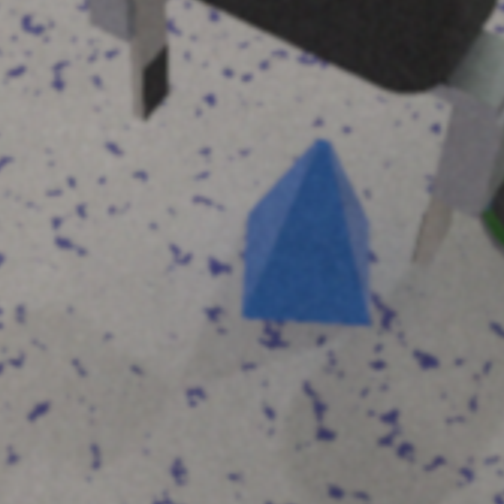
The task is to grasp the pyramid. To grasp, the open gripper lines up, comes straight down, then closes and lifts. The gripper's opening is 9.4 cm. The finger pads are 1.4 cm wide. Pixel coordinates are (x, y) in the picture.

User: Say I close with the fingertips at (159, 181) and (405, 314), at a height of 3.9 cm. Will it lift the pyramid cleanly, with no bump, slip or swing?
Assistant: No
